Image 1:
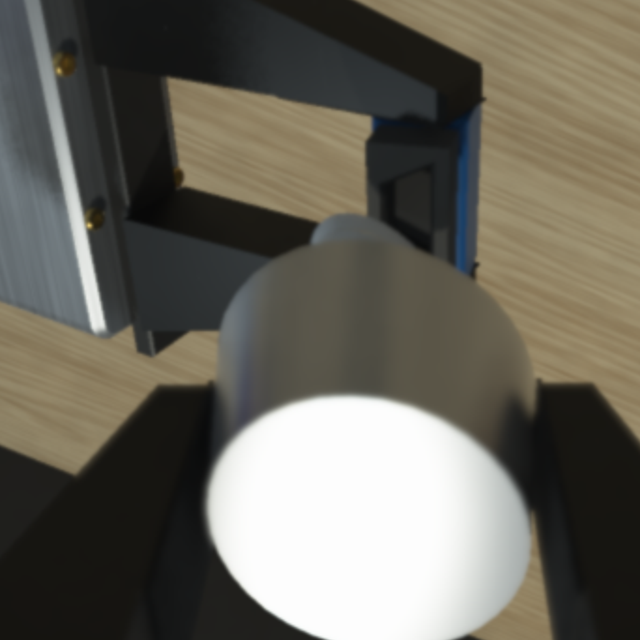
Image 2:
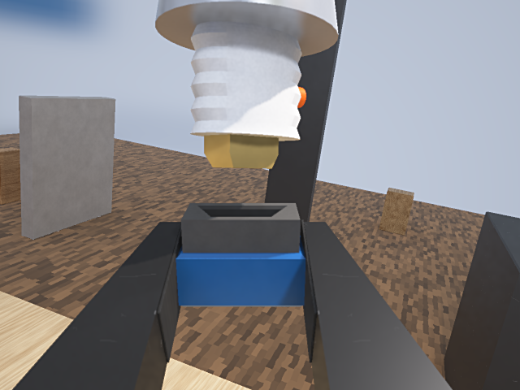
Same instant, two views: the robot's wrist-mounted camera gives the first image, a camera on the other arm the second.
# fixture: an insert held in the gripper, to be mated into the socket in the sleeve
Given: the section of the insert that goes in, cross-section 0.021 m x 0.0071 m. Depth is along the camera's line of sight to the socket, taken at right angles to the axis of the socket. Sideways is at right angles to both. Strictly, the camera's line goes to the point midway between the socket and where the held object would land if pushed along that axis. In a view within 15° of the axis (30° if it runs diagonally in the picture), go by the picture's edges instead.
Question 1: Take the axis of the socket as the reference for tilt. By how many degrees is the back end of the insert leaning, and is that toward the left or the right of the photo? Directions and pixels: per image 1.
12.3°, toward the right.

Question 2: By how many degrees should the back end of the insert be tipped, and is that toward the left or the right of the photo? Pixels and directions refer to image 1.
12.3°, toward the left.

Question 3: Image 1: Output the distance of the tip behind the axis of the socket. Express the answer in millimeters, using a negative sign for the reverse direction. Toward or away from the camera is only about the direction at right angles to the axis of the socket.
1.9

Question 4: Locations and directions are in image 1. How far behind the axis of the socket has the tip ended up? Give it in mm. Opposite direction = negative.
1.9

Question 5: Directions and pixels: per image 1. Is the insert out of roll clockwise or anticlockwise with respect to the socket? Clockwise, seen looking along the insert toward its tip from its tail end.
anticlockwise

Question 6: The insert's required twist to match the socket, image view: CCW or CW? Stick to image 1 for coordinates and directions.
CW
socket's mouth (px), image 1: (407, 227)
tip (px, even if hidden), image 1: (384, 267)
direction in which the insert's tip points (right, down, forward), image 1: [0.01, -0.53, 0.85]
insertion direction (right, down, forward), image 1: [0.24, -0.50, 0.83]
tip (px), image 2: (247, 168)
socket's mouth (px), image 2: (241, 210)
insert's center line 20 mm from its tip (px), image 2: (248, 88)
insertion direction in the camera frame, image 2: [0.00, 0.96, 0.28]
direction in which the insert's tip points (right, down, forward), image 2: [-0.02, 1.00, 0.05]
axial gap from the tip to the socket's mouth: 11.8 mm
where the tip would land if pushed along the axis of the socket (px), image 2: (247, 212)
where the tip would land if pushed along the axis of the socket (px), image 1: (401, 235)

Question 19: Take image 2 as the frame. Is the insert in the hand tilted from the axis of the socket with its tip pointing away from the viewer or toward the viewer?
toward

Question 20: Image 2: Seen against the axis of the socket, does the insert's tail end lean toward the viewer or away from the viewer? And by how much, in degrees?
away, 13.2 deg
